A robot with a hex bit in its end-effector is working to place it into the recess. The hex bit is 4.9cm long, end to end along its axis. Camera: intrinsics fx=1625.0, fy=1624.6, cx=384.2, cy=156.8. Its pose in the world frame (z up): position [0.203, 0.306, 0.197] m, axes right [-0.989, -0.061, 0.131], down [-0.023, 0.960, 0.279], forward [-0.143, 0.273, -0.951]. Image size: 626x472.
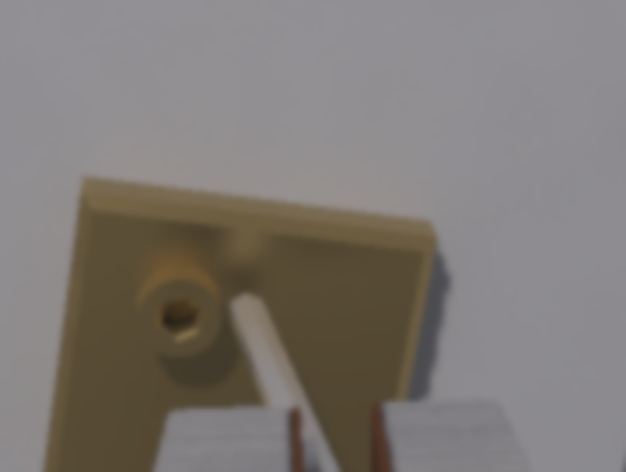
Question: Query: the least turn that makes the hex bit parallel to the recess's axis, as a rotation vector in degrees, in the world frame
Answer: [2, 7, 0]
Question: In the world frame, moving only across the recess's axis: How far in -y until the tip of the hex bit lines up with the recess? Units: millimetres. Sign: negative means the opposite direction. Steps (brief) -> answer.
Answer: Move right ≈ -6.1 mm, along [-0.99, -0.11, 0.00]
Move away from the camera ≈ 0.5 mm, along [-0.11, 0.99, 0.00]
y: -6.1 × -0.11 + 0.5 × 0.99 = 1.2 mm
Final answer: -1.2
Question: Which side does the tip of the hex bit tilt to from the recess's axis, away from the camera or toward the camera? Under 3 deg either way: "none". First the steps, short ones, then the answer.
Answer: If it were straight, the hex bit would be seen about 22° from end-on
It's seen about 26° from end-on
Its tail end leans 26 - 22 = 4° away from the camera, so its tip points toward the camera
Final answer: toward
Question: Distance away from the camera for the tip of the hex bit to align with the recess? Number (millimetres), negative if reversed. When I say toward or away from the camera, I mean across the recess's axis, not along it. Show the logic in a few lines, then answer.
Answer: Tip at (245, 308), recess at (179, 318)
Gap along the axis ≈ 0.3 mm
Pushed straight in, it lands at (245, 307)
Its miss has a component of 5.0 px toward the camera
Scale that way ≈ 10.02 px/mm
Offset = 5.0 / 10.02 = 0.5 mm
Final answer: +0.5
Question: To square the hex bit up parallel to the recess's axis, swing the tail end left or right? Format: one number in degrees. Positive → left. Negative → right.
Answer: +7
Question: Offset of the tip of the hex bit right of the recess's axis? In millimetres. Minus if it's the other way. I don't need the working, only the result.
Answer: +6.1
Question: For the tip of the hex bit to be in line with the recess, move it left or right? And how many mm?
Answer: left, 6.1 mm
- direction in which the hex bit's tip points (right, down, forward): [-0.25, -0.31, 0.92]
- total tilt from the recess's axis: 7 deg
